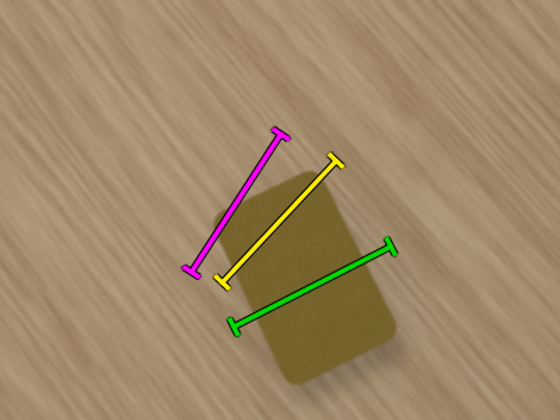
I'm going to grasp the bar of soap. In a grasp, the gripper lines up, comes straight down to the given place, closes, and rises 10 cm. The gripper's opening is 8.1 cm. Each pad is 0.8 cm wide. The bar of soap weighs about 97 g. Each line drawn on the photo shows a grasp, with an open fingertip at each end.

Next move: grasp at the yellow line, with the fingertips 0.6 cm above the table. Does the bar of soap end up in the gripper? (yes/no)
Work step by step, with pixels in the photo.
Open fingertips: [222, 282] and [336, 160]
Way in: clear.
The fingers overlap it by 1.9 cm from their tips.
Width at the pads: 6.0 cm
Once gripped, the pads press on it about 15° from head-on.
Weight: about 97 g
Center of mass: [303, 278], 3.0 cm horizontally from the middle of where it's gripped
The pads can hold that.
Answer: yes
